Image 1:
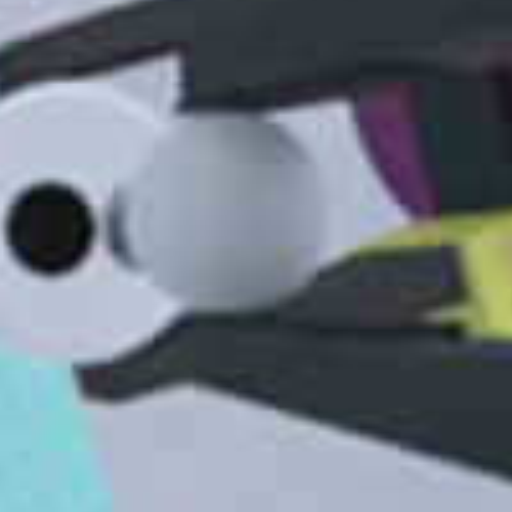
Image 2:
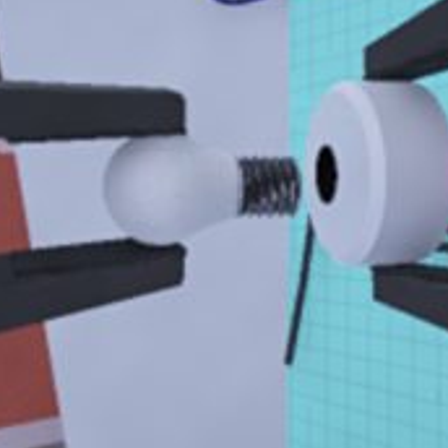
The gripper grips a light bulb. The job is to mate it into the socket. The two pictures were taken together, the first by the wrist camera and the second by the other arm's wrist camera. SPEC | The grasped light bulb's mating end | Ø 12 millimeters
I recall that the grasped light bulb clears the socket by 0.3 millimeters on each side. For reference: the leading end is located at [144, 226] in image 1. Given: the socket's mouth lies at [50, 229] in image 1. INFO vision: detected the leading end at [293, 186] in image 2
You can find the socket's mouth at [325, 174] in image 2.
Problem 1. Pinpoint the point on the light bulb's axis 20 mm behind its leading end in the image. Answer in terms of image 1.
[207, 216]
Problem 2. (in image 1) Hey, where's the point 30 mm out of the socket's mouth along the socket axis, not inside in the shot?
[138, 218]
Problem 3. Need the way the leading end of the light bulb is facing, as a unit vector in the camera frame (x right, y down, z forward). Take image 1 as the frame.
[-0.18, 0.06, 0.98]
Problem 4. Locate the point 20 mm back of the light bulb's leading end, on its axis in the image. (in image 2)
[189, 186]
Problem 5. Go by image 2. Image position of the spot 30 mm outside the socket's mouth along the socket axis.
[182, 177]
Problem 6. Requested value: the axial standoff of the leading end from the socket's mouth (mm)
10.0
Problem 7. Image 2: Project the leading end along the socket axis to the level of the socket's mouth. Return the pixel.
[342, 185]
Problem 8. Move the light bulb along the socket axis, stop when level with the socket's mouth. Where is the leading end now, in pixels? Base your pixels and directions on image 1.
[114, 229]
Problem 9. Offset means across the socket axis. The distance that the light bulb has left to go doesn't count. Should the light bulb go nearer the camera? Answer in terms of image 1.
Yes
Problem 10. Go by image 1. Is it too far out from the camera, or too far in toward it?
Too far out from the camera, 8.7 mm.
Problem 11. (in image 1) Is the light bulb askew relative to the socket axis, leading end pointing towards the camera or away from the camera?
away
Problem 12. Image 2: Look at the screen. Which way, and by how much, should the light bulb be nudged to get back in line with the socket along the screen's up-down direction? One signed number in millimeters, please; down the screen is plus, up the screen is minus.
-2.2 mm
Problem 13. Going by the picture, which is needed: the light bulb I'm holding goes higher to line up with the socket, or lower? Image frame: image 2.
higher
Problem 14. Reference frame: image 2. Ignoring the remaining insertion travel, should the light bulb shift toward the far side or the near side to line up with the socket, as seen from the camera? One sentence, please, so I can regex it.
It should shift toward the far side.
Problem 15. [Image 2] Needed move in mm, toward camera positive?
-8.5 mm
